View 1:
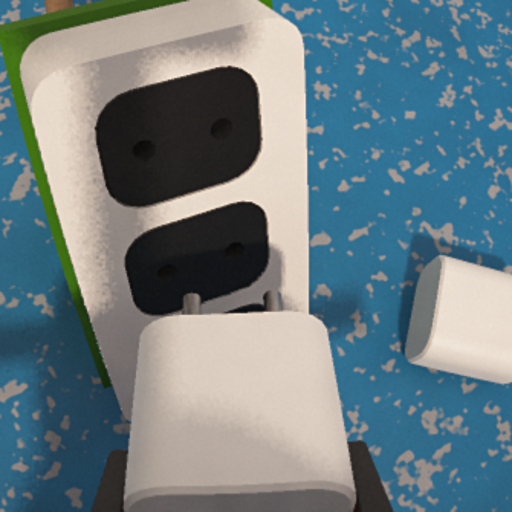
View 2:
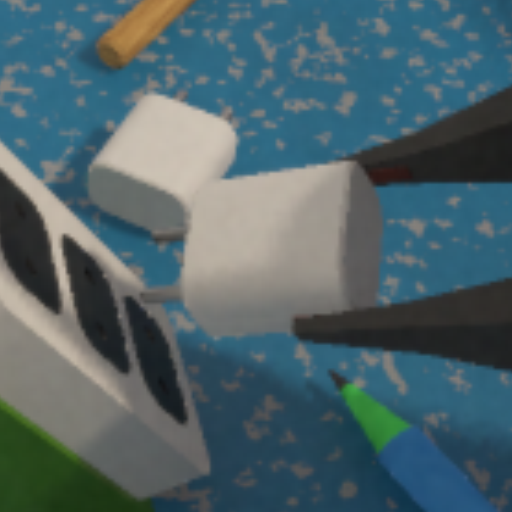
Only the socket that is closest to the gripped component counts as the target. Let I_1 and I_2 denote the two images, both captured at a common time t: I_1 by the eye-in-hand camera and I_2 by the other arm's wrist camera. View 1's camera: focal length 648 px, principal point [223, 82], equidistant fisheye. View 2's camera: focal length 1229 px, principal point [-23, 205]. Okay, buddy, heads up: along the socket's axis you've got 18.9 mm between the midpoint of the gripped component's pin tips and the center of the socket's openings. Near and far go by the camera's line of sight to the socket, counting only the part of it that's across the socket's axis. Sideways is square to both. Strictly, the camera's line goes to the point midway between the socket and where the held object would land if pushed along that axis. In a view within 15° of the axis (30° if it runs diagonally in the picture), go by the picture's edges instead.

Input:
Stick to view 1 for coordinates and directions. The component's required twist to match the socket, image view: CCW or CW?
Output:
CCW
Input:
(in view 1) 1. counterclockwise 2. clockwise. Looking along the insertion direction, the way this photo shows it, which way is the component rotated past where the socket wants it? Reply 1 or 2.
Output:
2
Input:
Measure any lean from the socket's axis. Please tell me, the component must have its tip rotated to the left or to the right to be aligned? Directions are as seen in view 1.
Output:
To the left.
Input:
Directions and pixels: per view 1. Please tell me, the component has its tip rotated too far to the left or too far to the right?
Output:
Too far to the right.
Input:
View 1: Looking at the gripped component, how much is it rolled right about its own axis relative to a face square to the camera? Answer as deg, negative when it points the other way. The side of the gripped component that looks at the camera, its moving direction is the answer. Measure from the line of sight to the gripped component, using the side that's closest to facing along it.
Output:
0.0
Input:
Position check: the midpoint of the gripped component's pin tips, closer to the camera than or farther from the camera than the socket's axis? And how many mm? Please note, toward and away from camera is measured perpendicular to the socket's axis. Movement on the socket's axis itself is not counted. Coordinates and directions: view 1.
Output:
closer, 3.2 mm
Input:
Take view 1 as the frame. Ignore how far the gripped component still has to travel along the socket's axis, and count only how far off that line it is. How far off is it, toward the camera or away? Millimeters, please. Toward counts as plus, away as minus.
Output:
+3.2 mm
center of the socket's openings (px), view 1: [200, 261]
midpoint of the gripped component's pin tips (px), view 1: [232, 296]
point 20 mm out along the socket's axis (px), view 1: [230, 311]
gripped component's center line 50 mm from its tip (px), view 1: [239, 481]
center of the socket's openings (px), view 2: [95, 303]
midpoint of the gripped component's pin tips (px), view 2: [149, 266]
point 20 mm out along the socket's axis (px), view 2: [159, 274]
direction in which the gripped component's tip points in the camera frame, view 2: [-0.81, 0.13, 0.57]
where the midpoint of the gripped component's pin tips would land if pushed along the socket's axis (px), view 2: [88, 294]
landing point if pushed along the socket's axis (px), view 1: [203, 250]
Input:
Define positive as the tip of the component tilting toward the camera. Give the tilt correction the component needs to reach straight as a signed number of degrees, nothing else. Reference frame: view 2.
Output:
13.9
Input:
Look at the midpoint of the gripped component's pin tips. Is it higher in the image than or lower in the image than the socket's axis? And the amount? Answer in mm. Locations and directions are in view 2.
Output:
higher, 3.1 mm
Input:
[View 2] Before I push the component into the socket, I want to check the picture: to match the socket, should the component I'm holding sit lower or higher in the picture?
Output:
lower
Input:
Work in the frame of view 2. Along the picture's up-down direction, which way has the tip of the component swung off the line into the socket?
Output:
Upward
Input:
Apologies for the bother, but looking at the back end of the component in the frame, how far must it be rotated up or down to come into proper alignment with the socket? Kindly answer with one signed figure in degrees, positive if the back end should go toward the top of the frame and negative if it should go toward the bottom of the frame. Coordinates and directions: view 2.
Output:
+16.6°
